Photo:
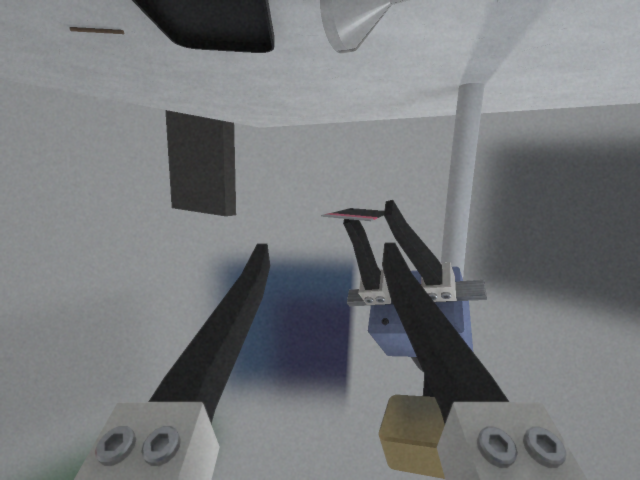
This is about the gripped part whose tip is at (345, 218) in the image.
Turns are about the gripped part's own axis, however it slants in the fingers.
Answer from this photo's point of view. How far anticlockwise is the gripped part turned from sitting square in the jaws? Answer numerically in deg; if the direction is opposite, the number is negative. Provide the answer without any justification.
-16
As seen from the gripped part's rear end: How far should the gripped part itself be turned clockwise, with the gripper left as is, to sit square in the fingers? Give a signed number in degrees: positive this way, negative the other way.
+16
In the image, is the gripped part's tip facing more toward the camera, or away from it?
Toward
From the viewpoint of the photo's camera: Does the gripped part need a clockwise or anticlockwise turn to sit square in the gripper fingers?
Anticlockwise
